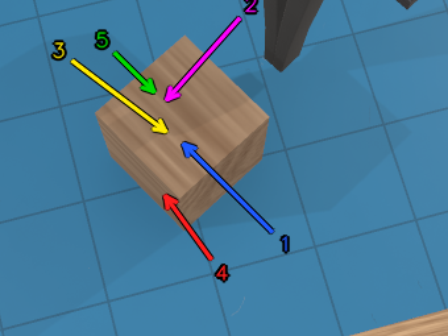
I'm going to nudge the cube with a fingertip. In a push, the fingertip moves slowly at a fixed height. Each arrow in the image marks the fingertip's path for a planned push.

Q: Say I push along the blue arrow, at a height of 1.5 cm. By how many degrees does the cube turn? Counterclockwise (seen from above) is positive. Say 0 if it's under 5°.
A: 0
